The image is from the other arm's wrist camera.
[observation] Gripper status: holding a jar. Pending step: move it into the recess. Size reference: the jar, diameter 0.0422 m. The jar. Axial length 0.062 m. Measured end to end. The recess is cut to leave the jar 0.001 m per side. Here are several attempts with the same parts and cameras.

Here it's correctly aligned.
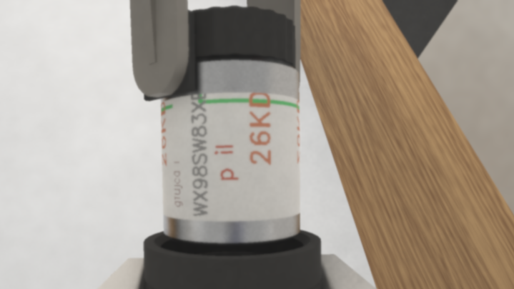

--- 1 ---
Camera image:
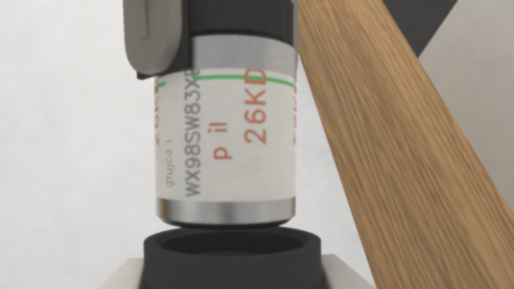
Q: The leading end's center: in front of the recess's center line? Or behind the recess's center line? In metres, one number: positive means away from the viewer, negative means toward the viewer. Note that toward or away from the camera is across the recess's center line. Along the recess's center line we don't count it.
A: -0.0026
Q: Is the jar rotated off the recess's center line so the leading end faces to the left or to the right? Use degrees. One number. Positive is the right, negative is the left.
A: -1
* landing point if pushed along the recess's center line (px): x=225, y=239
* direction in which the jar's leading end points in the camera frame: [0.00, 1.00, 0.05]

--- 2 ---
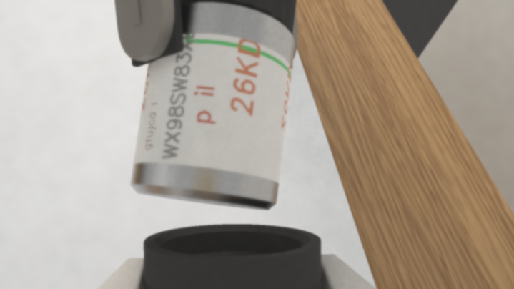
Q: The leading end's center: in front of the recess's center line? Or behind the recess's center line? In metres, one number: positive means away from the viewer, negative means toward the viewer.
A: -0.0083
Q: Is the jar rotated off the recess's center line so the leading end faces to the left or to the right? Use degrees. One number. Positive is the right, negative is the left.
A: -8
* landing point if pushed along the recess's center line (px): x=203, y=243
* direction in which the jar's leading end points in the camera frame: [-0.13, 0.99, -0.09]

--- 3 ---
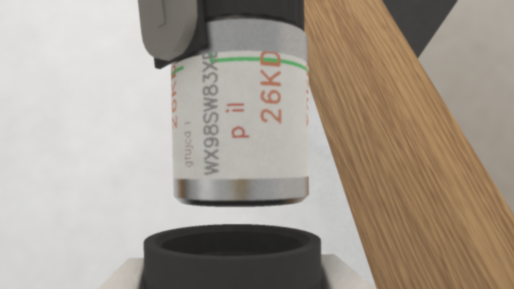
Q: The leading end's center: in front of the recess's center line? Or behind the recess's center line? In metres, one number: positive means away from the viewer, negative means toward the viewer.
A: 0.0014
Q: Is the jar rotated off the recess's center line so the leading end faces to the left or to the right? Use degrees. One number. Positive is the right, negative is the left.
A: 0
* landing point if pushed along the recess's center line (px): x=241, y=236
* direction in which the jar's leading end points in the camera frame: [0.02, 1.00, 0.04]
